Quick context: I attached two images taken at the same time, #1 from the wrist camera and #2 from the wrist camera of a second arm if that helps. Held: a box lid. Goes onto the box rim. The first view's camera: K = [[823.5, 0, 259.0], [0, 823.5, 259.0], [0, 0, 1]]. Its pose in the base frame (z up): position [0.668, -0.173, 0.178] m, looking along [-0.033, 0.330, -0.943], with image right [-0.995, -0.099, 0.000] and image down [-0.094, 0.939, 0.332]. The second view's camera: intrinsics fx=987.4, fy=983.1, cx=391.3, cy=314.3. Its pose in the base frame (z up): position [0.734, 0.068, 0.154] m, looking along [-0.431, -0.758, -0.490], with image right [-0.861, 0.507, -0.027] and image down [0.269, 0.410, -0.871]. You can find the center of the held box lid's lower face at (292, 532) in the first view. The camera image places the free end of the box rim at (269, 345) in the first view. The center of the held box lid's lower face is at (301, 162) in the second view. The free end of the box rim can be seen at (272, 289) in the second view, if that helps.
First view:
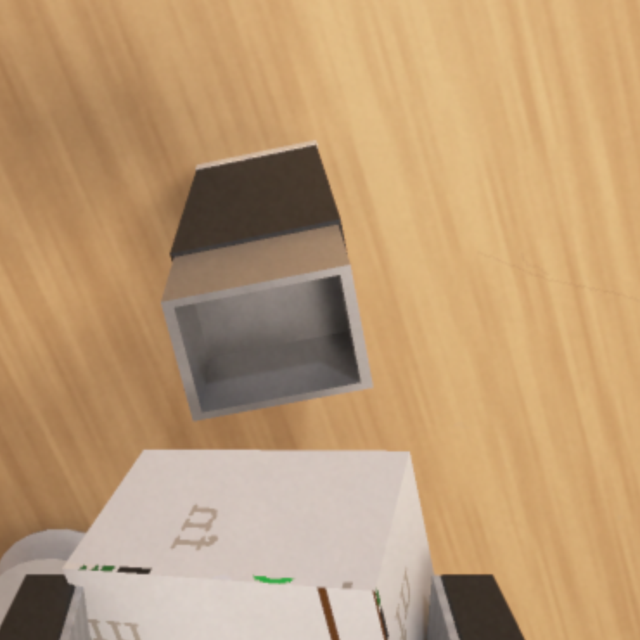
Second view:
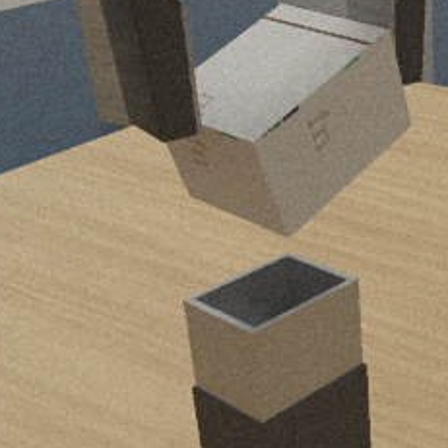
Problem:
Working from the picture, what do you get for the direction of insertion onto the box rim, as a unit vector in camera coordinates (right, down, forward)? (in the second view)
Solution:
[0.03, 0.87, 0.49]
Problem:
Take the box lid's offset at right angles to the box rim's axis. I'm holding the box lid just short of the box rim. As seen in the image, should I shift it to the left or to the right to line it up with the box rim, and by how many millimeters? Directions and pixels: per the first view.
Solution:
To the left, 2.3 mm
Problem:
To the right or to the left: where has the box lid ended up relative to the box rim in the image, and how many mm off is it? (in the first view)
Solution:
To the right, 2.3 mm
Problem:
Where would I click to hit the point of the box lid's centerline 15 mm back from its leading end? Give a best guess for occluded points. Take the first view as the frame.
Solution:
(257, 621)
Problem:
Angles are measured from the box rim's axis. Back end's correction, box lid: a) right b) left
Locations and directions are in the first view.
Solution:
a
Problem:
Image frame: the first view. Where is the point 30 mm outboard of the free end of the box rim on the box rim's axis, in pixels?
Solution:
(271, 442)
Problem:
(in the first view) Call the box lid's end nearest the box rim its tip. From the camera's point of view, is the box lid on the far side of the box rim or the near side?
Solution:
The far side
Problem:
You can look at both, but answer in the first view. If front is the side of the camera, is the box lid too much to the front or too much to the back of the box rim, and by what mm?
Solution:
Too much to the back, 12.4 mm.
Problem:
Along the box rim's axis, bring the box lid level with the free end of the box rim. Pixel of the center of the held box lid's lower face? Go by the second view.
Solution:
(312, 306)
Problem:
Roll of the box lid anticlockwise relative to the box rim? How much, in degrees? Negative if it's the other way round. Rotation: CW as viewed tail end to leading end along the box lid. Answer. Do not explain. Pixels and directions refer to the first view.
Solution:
1
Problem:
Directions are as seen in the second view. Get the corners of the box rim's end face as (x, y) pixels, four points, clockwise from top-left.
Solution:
(183, 300), (289, 251), (358, 278), (252, 333)
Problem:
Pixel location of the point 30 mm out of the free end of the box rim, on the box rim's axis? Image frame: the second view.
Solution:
(259, 161)
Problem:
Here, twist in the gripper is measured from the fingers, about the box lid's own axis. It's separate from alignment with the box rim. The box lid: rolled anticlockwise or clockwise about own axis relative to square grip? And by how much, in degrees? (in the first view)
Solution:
anticlockwise, 14 degrees
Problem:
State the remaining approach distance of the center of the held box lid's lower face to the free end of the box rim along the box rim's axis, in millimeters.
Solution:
32.7 mm
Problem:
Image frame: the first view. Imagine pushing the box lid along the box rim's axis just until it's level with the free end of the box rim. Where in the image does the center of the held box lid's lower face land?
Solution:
(285, 410)
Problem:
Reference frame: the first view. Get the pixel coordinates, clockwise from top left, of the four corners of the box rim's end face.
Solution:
(160, 302), (350, 264), (373, 387), (193, 421)
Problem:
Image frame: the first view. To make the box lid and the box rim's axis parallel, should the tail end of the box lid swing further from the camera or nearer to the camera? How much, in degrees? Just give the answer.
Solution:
nearer, 6 degrees
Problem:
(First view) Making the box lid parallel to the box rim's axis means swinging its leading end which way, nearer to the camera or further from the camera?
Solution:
further
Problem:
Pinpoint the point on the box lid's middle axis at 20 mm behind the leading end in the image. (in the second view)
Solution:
(272, 76)
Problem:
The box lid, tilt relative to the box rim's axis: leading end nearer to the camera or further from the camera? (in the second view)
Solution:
further
